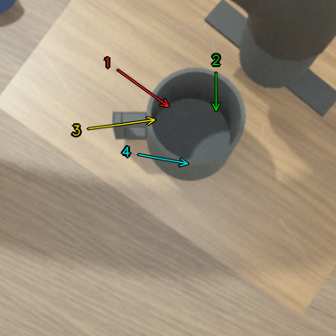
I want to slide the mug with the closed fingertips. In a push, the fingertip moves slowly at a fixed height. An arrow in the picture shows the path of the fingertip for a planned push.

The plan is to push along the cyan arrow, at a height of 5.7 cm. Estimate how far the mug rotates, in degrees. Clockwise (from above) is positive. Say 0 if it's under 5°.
-28
